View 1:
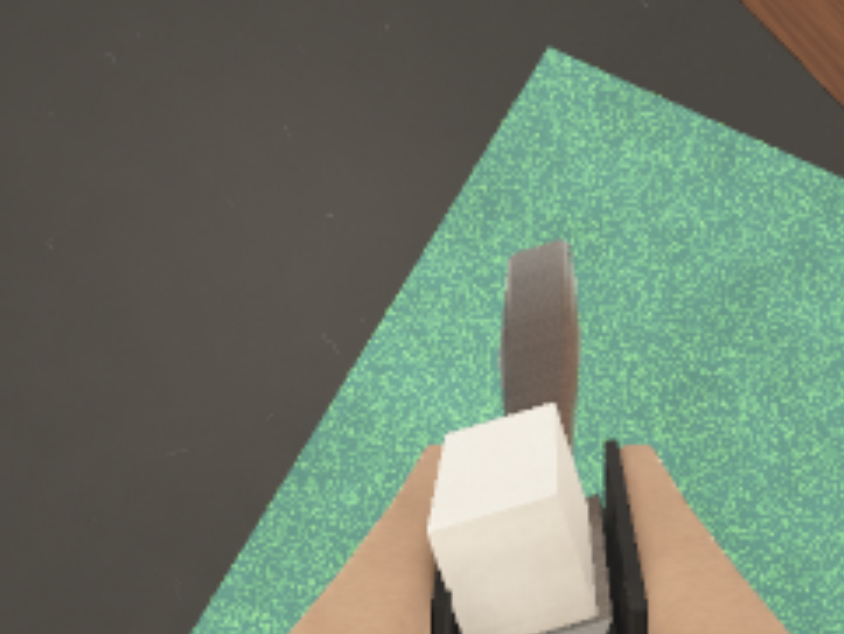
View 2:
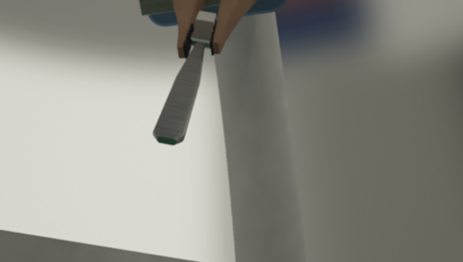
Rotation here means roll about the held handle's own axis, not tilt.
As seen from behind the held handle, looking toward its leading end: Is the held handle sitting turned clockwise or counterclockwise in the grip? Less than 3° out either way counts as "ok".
Counterclockwise

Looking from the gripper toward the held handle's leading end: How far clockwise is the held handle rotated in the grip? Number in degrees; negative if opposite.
-17.2

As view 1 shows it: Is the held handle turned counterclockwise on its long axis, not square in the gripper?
Yes
